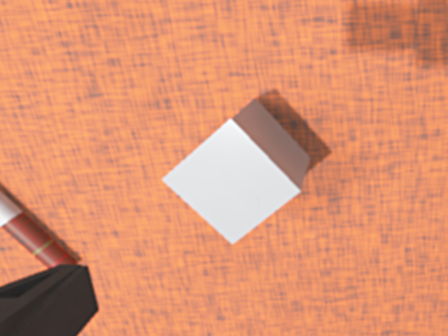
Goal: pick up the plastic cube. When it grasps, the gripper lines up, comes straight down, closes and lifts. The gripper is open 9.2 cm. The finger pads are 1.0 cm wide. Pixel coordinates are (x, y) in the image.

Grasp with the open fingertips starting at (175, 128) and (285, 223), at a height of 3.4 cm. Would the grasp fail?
No.
